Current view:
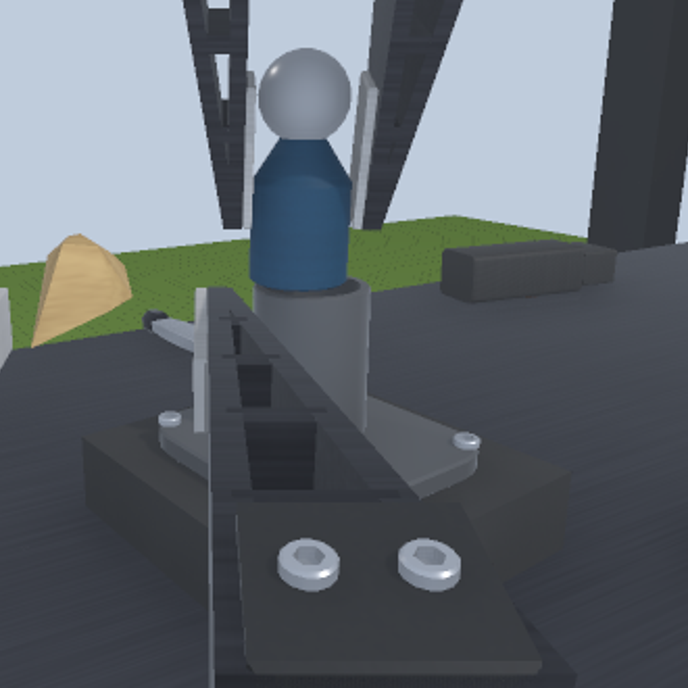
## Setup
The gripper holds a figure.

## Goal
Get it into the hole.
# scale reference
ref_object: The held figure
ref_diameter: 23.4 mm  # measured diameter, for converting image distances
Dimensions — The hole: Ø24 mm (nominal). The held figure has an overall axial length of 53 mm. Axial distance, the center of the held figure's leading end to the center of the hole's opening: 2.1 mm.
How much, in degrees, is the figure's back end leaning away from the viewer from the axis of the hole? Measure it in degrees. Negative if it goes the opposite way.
-2
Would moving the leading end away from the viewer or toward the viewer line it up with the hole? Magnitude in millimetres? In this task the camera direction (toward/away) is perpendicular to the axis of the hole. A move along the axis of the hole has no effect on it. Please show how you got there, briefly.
Leading end at (297, 278), hole at (311, 284)
Gap along the axis ≈ 2.1 mm
Pushed straight in, it lands at (297, 287)
Its miss has a component of 2.8 px toward the viewer
Scale that way ≈ 0.96 px/mm
Offset = 2.8 / 0.96 = 2.9 mm
Answer: 2.9 mm away
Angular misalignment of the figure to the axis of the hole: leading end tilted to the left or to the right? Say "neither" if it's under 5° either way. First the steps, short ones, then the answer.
Leading end at (297, 278)
50 mm back along its center line: (305, 61)
If it were straight, that would be at (300, 61)
The difference has a component of 5.4 px to the right
At about 4.5 px/mm, that's 5.4 / 4.5 = 1.2 mm
Its back end leans asin(1.2 / 50) = 1° that way, so its leading end points to the left
Answer: neither
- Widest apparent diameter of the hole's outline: 98 px
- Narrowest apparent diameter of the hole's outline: 23 px
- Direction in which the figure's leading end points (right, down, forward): [0.00, 0.95, 0.30]
